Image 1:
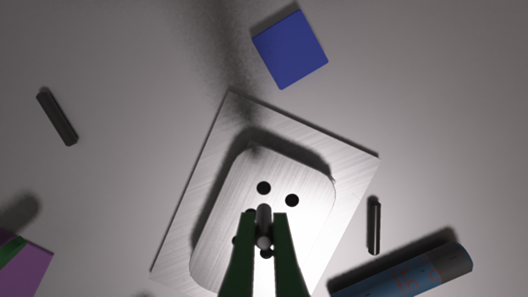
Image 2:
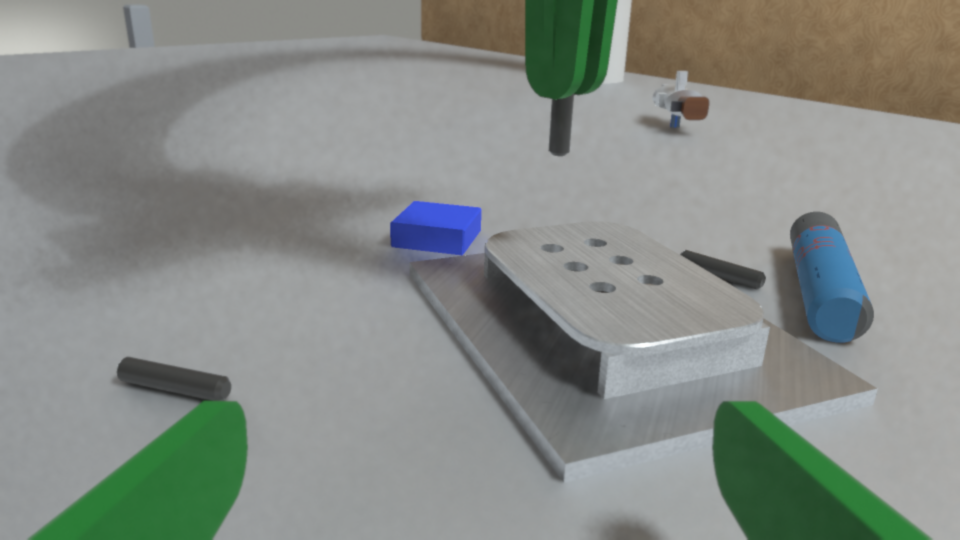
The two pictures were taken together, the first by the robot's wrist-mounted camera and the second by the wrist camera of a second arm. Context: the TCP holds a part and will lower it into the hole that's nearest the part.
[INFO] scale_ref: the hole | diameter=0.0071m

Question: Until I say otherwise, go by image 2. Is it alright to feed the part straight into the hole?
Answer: Yes. It's lined up and straight, so guide it straight in.
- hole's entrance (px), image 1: (263, 188)
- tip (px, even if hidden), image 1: (264, 209)
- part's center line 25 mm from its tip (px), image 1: (263, 236)
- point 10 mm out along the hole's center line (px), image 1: (263, 194)
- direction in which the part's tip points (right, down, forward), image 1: [0.00, -0.19, 0.98]
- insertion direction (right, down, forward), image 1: [0.00, -0.18, 0.98]
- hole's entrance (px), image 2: (552, 248)
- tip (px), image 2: (558, 154)
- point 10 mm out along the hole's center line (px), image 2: (554, 216)
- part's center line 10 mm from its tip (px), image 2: (561, 119)
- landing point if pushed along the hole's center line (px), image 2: (552, 248)
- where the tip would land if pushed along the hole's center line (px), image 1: (264, 188)
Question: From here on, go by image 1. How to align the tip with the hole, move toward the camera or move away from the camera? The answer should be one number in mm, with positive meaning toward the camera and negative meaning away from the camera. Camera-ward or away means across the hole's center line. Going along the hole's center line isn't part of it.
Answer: 0.0
